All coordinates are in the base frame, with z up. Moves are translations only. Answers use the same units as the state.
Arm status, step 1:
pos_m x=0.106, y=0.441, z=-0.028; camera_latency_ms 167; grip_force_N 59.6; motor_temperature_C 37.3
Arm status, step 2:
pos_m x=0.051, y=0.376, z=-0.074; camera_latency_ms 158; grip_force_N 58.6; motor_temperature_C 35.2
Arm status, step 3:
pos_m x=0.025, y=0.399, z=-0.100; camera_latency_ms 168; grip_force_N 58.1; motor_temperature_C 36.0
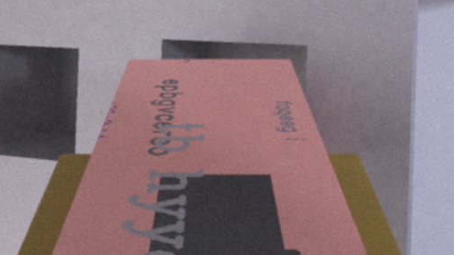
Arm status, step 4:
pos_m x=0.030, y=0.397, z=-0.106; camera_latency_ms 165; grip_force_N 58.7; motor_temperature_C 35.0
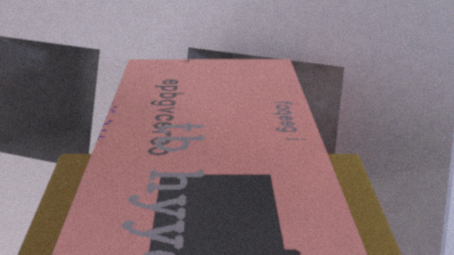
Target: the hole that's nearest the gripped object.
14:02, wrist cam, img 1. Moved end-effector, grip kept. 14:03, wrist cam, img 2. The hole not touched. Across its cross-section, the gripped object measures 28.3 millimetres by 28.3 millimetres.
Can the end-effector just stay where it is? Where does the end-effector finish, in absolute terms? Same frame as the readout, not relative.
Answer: x=0.030, y=0.397, z=-0.106
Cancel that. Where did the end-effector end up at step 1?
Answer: x=0.106, y=0.441, z=-0.028
